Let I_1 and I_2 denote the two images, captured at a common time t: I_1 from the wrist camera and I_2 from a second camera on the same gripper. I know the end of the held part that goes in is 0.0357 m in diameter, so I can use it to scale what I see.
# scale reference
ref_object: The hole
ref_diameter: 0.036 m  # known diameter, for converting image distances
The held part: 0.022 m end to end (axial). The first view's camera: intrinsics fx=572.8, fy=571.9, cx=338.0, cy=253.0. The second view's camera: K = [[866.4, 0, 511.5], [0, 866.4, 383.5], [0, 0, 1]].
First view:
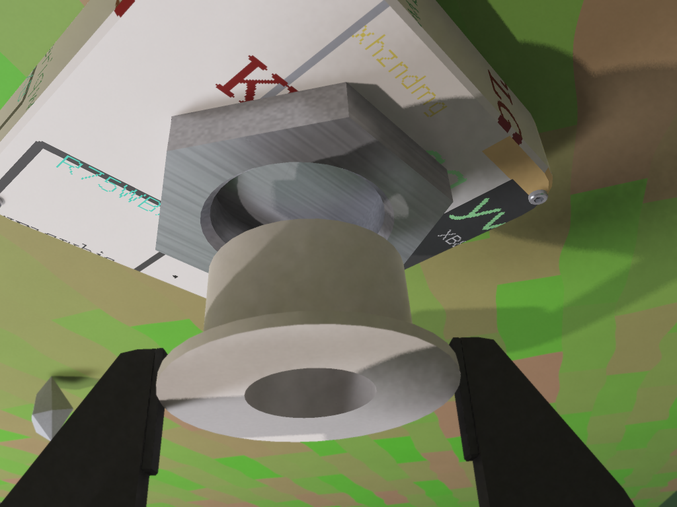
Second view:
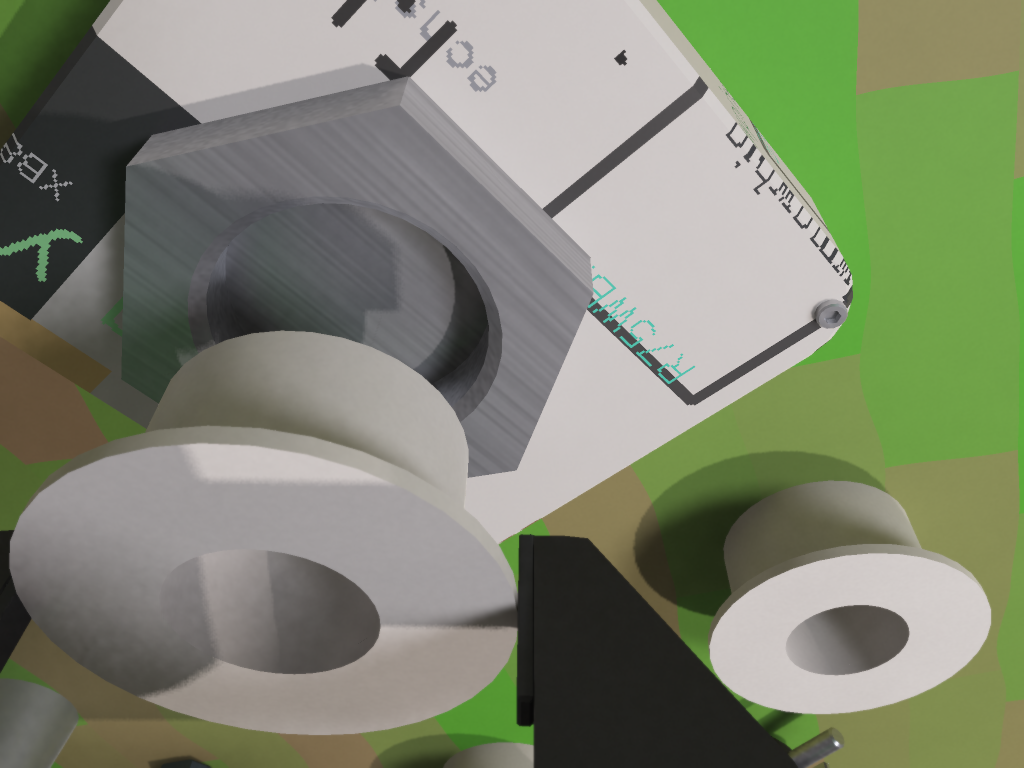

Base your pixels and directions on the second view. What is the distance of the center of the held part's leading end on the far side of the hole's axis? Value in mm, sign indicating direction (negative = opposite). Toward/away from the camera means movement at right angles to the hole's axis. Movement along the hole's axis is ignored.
5.2
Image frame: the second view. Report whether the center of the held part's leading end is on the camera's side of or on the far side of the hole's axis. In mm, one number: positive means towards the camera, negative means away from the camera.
-5.2
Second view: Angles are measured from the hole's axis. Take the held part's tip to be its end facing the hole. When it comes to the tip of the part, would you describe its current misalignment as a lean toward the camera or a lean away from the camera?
Toward
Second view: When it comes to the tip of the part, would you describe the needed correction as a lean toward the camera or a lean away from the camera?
Away
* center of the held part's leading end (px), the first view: [307, 279]
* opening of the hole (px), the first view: [298, 226]
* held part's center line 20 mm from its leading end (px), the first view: [310, 381]
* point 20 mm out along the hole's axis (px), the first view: [299, 313]
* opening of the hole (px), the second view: [346, 338]
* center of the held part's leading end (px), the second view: [315, 451]
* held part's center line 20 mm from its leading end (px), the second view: [276, 596]
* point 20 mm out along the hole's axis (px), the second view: [316, 446]
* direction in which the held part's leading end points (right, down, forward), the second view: [0.03, -0.66, 0.75]
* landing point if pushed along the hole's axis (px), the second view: [338, 369]
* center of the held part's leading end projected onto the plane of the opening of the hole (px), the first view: [305, 212]
